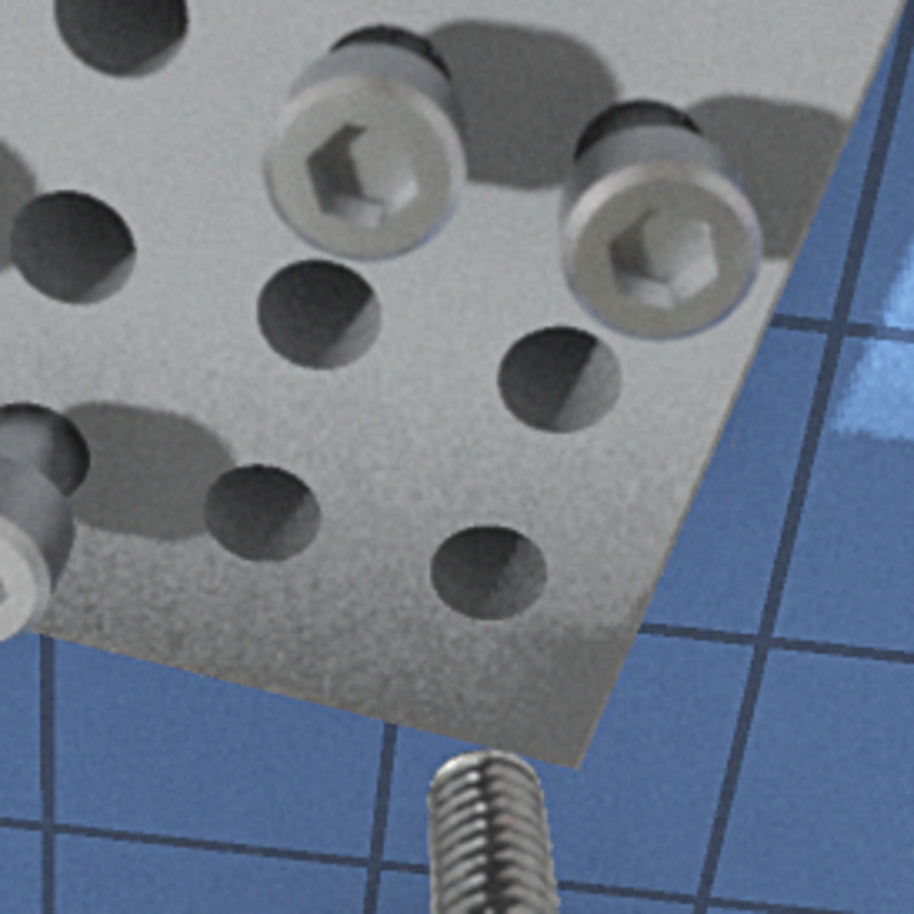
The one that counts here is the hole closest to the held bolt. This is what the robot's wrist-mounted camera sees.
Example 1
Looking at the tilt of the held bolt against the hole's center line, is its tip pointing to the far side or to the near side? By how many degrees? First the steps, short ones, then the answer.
If it were straight, the held bolt would be seen about 47° from end-on
It's seen about 47° from end-on
Its tail end leans 47 - 47 = 0°
Answer: 0°

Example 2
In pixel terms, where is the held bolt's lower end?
x=484, y=789

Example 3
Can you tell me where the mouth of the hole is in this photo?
x=488, y=573

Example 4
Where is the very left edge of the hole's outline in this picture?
x=430, y=571

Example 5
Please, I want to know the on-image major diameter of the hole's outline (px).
117

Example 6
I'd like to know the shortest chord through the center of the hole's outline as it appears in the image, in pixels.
95

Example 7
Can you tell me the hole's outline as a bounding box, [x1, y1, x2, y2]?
[430, 525, 547, 620]

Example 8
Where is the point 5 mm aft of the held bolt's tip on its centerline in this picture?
x=492, y=875

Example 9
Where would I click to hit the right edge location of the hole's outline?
x=547, y=575

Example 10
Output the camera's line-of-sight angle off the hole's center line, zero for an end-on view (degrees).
39

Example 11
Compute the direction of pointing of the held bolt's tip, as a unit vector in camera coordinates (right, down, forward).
[-0.05, -0.36, 0.93]

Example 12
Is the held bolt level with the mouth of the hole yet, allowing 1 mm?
no

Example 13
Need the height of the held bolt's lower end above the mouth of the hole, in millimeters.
15.3

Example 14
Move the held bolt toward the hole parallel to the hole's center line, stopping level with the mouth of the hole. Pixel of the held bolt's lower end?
x=489, y=586

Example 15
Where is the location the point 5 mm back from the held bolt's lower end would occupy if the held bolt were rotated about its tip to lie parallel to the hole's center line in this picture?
x=482, y=875
